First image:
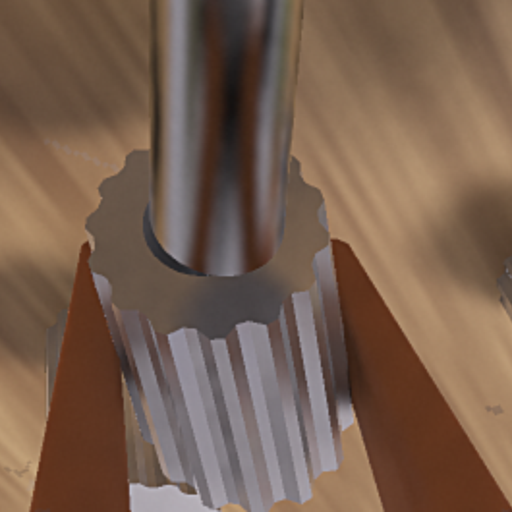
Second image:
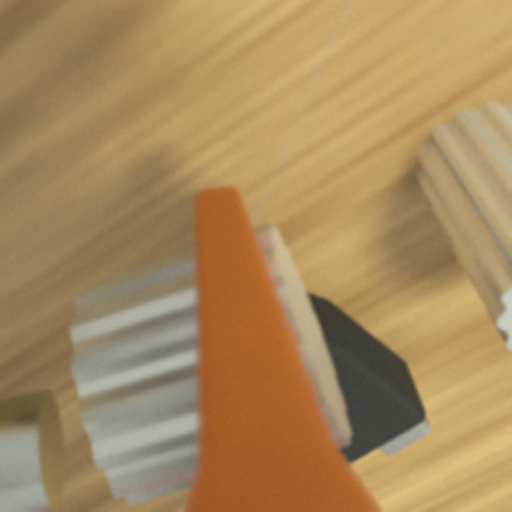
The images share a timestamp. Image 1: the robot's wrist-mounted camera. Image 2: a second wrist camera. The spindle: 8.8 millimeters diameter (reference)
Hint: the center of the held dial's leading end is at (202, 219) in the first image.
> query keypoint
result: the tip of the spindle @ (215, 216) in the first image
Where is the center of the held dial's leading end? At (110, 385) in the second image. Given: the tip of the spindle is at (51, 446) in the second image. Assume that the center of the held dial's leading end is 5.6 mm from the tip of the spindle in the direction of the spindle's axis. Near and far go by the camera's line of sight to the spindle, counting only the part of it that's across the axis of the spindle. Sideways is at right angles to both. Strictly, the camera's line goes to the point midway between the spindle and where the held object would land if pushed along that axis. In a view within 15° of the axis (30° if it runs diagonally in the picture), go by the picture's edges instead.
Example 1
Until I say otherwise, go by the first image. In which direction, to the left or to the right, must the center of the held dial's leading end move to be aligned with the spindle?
Right

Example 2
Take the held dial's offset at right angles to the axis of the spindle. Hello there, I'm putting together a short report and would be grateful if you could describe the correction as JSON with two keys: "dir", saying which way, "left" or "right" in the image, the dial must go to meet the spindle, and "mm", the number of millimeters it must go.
{"dir": "right", "mm": 0.9}

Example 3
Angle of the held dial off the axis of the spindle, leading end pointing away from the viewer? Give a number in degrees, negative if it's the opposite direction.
-2

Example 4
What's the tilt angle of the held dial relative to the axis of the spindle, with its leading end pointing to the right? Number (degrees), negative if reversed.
-10

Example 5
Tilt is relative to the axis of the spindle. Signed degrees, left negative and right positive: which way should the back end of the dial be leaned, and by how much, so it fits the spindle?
-10°

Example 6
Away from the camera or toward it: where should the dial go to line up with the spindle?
Toward it

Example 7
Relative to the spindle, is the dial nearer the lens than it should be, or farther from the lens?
Farther
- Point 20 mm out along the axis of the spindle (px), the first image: (207, 408)
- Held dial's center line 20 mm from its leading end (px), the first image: (240, 387)
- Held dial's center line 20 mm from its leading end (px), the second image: (306, 325)
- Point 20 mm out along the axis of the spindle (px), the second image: (266, 412)
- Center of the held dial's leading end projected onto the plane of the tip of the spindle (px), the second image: (54, 394)
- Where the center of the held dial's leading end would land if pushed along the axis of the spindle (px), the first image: (204, 162)
